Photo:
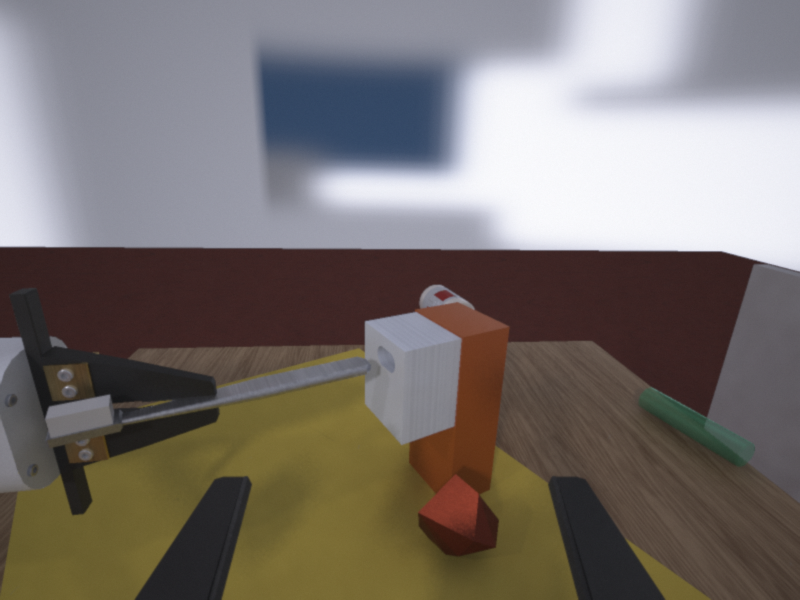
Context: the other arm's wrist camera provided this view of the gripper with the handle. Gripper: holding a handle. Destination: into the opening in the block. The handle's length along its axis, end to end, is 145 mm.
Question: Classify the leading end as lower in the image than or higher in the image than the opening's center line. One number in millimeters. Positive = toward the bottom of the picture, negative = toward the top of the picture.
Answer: 0.2

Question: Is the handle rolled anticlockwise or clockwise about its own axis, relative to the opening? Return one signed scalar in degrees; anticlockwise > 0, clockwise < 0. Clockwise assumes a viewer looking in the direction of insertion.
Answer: -3

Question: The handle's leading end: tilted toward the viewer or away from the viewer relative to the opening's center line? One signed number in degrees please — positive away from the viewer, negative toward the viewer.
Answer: -1

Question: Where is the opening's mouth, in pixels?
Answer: (385, 359)

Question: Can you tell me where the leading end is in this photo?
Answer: (367, 363)

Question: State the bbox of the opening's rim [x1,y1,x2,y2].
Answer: [377, 346, 394, 372]

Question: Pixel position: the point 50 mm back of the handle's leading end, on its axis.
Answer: (280, 383)

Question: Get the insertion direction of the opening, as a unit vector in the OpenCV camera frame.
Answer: [0.86, -0.14, 0.49]

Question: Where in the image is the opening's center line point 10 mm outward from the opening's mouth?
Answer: (370, 362)

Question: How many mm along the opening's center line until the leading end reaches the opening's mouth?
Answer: 11.8 mm

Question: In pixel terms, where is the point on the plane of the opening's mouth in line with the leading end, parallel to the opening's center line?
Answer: (385, 359)
